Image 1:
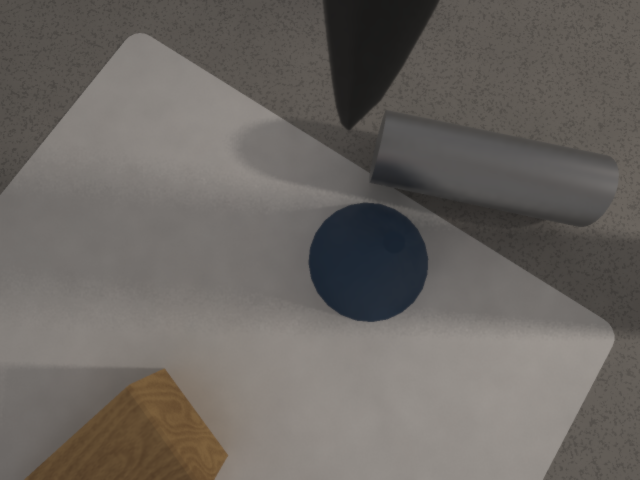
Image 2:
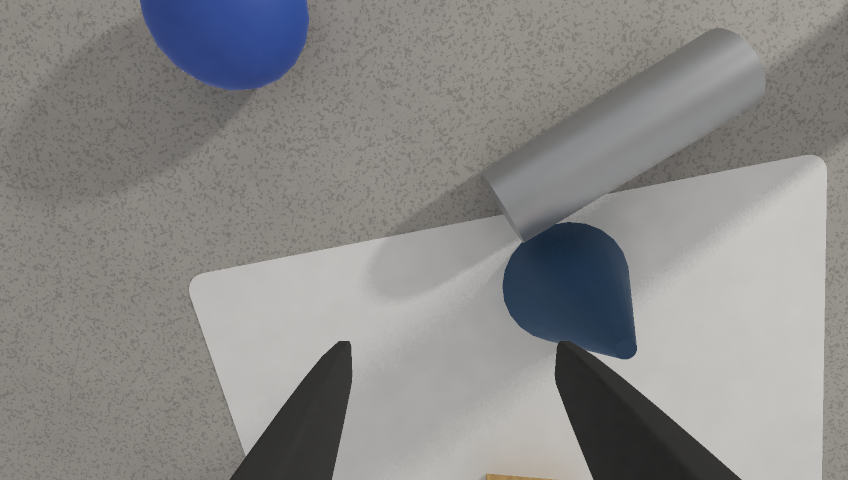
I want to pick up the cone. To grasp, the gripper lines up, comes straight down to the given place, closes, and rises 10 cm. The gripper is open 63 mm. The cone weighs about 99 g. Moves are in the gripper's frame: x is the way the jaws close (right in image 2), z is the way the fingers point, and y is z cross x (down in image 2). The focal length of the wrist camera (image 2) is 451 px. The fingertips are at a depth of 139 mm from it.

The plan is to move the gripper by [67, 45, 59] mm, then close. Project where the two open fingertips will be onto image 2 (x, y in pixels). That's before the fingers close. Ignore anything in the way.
[520, 384] and [656, 384]

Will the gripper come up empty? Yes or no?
Yes

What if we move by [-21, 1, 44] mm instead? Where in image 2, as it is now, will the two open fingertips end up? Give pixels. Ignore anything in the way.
[317, 308] and [473, 308]

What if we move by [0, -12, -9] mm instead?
[346, 336] and [569, 336]

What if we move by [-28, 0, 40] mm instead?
[295, 310] and [455, 310]

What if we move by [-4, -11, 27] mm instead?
[349, 295] and [524, 295]

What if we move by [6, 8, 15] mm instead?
[375, 359] and [557, 359]
